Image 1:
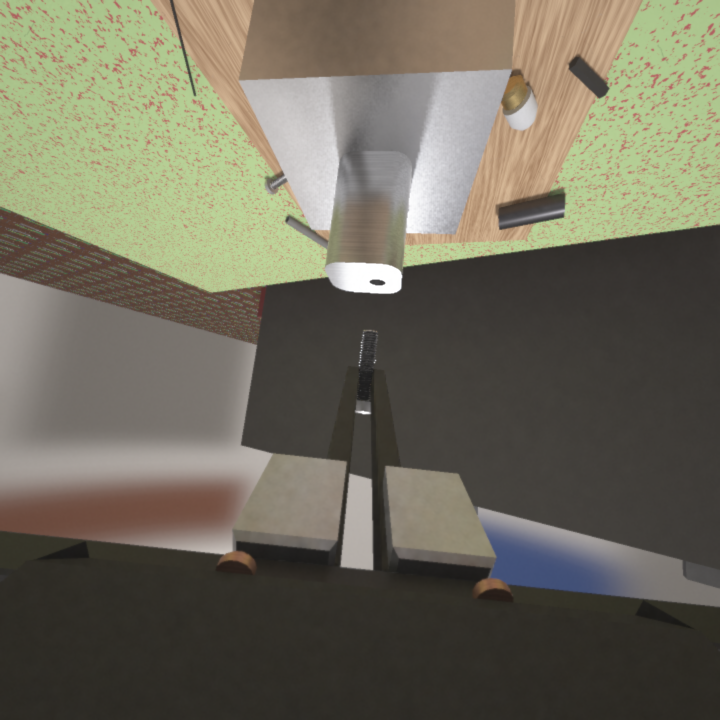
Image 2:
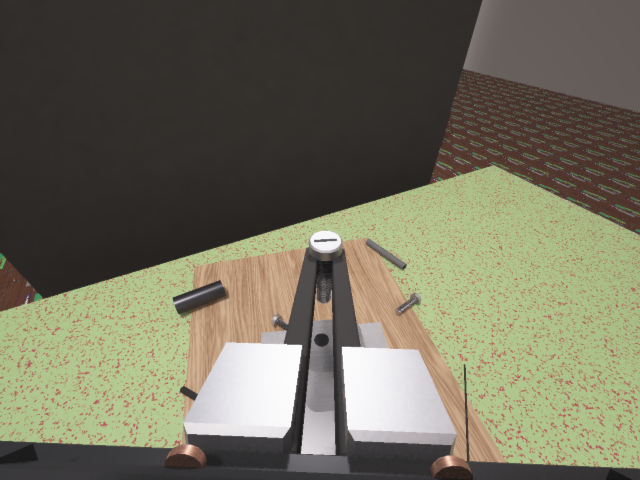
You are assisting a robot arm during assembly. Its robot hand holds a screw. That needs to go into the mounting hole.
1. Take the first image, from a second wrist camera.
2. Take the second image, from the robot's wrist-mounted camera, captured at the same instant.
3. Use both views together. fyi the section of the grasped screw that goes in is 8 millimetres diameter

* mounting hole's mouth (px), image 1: (377, 282)
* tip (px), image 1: (370, 331)
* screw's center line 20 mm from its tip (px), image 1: (366, 371)
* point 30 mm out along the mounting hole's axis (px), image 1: (370, 344)
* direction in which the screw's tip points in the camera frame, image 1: [0.11, -0.99, 0.13]
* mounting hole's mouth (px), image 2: (321, 339)
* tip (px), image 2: (323, 298)
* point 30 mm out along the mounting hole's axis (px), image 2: (322, 306)
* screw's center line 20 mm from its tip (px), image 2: (324, 272)
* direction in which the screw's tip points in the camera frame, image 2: [-0.02, 0.76, 0.65]
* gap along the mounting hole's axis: 0.0210 m
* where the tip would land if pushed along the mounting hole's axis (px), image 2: (322, 321)
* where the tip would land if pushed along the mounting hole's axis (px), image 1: (374, 292)

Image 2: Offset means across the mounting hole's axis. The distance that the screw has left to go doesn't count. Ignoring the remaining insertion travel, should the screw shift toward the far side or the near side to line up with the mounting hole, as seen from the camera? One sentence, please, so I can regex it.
It should shift toward the near side.

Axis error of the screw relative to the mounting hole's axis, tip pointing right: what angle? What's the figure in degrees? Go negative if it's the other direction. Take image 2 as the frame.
0
